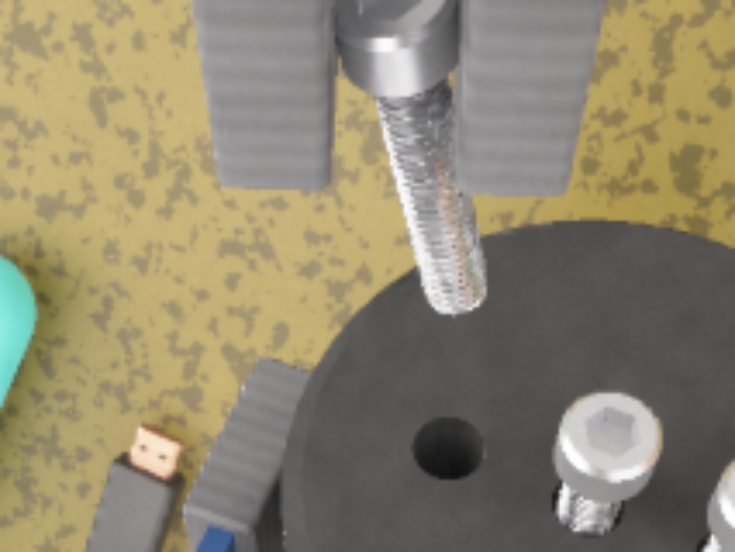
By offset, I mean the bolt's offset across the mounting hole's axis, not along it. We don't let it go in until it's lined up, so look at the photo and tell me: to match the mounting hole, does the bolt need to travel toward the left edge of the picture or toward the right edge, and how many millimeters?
Toward the right edge, 0.7 mm
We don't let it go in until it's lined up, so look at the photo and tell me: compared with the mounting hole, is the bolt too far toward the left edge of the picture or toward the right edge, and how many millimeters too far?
Toward the left edge, 0.7 mm
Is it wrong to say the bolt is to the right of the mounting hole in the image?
Yes
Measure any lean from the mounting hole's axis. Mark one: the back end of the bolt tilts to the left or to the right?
left
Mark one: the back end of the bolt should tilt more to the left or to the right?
right
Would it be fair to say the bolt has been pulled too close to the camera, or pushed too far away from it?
pushed
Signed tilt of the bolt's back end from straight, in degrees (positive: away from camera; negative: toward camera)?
-2°
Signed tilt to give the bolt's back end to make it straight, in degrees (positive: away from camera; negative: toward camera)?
+2°
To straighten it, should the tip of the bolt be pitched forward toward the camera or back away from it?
The tip should be pitched forward toward the camera.
